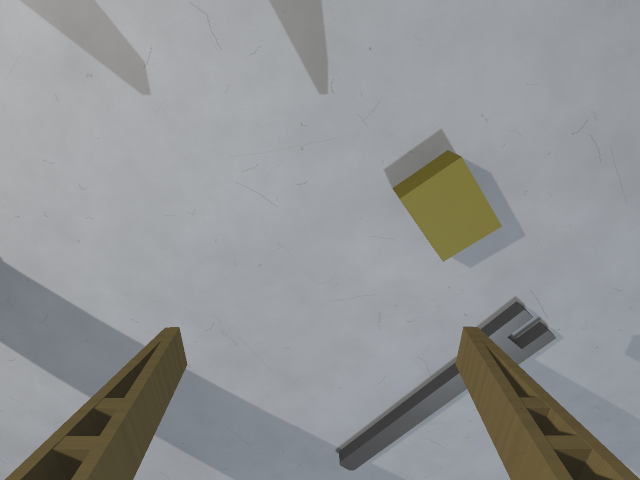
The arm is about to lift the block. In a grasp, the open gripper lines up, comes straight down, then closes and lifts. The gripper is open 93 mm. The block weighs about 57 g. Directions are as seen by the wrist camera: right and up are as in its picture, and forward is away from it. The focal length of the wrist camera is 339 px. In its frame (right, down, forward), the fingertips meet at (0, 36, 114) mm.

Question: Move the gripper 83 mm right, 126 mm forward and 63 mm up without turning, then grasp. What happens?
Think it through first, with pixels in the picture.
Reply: Open fingertips: (372, 201) and (504, 201)
Their height above the table: 4 mm
Way in: clear.
The fingers overlap it by 21 mm from their tips.
Width at the pads: 53 mm
Once gripped, the pads press on it about 15° from head-on.
Weight: about 57 g
Center of mass: (445, 206), 2 mm horizontally from the middle of where it's gripped
The pads can hold that.
Answer: It's held firmly, and lifts cleanly.
